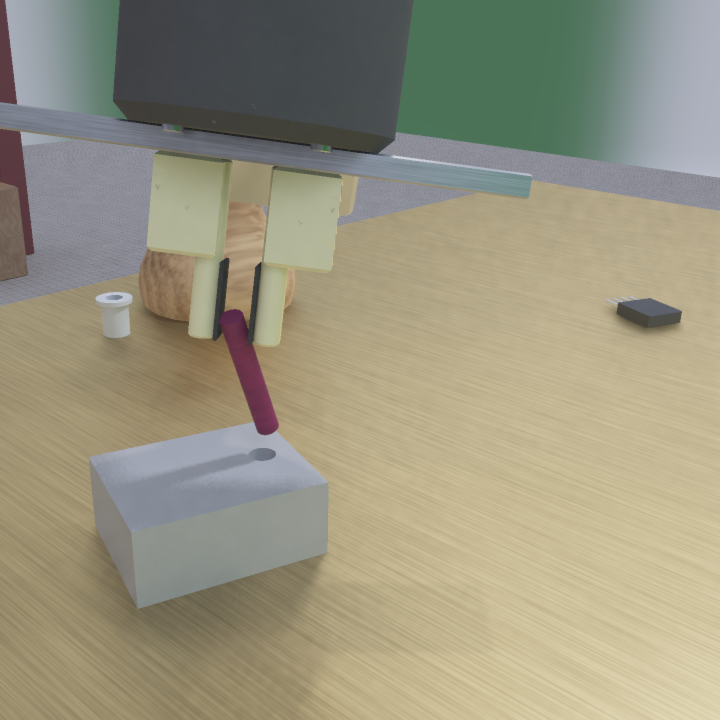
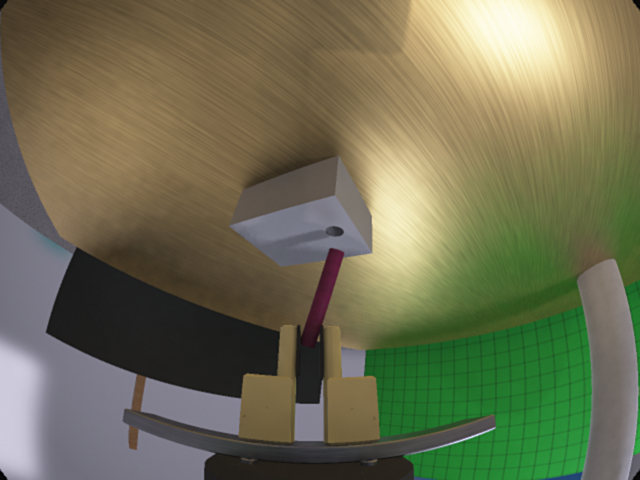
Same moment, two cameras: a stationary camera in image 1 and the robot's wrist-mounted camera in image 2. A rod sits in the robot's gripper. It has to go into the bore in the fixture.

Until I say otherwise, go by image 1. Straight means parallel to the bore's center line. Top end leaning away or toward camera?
toward
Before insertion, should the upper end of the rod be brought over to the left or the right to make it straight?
right
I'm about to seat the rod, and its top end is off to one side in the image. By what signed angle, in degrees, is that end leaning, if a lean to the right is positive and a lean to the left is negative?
-13°
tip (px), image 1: [267, 427]
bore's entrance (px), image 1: [262, 454]
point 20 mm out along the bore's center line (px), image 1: [261, 390]
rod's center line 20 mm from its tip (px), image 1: [250, 374]
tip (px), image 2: [336, 250]
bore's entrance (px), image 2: [334, 231]
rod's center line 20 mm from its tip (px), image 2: [322, 298]
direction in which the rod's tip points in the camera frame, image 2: [0.30, -0.93, 0.22]
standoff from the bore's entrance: 8.9 mm
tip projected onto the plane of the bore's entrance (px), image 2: [338, 232]
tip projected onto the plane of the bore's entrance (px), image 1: [268, 455]
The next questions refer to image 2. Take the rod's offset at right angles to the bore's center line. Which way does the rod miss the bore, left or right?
right
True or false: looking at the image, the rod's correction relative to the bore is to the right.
False
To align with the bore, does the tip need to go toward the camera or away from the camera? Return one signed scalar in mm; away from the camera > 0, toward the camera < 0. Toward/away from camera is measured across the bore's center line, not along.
-0.4
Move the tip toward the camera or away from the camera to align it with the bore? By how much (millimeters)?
0.4 mm toward
